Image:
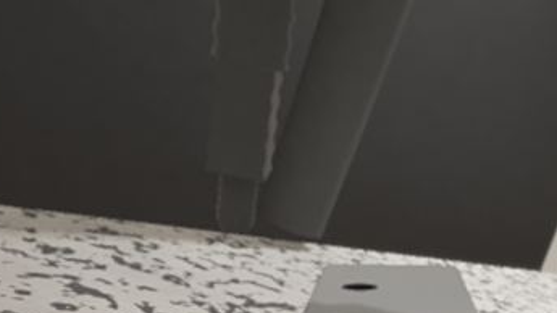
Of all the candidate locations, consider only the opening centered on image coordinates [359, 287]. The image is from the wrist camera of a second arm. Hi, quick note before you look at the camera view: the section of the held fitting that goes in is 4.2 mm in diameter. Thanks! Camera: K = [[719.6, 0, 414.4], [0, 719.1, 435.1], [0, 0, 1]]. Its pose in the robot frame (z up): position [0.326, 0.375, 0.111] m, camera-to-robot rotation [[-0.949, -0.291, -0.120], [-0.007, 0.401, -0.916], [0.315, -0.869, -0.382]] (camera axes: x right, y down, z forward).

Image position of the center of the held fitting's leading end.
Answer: [234, 230]
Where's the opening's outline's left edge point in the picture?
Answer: [341, 287]
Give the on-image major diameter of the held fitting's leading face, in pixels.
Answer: 27
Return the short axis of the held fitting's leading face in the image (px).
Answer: 7
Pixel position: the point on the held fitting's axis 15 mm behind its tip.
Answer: [247, 92]
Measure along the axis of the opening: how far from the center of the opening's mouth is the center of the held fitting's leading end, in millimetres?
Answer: 7 mm
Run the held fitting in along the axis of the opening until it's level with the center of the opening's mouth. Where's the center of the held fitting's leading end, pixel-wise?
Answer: [238, 287]
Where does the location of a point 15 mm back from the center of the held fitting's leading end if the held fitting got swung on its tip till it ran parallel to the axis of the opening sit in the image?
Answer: [223, 88]
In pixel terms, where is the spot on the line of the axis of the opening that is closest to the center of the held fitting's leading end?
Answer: [359, 231]
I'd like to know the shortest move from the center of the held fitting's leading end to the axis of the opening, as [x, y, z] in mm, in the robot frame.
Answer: [-13.8, -2.0, 4.3]
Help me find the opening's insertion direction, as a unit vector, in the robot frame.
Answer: [-0.30, 0.00, -0.96]
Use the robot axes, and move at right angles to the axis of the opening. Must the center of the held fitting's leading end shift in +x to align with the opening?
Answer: no
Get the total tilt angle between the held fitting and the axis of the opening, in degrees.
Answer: 12.5
